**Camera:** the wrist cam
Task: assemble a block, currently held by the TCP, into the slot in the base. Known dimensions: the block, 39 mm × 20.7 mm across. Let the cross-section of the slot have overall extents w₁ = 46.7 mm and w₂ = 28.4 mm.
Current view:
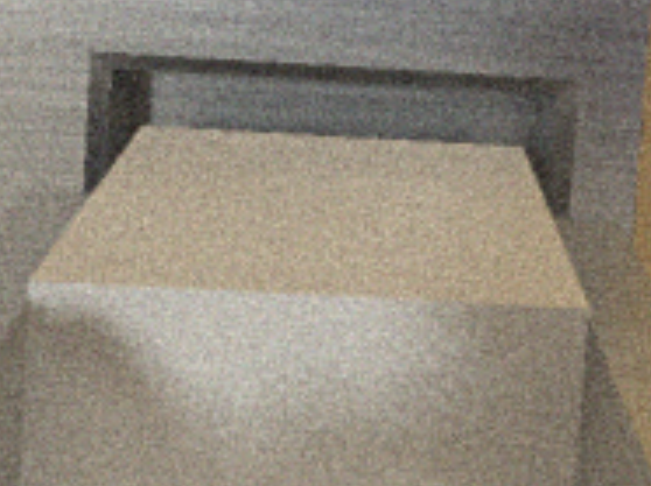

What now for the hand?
It's lined up and straight, so guide it straight in.

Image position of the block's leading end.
(328, 234)

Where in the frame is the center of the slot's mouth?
(328, 218)

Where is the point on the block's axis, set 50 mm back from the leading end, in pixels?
(306, 418)

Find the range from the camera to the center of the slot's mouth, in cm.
17.1 cm

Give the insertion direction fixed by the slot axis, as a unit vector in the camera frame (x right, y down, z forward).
[-0.08, -0.10, 0.99]

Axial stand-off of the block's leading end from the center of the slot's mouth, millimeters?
Can't tell exactly from nearly end-on: about 0 to 17 mm. A look from the side would help.

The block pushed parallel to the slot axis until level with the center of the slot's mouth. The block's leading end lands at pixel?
(328, 229)

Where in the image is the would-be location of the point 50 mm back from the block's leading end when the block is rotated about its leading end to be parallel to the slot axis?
(308, 420)
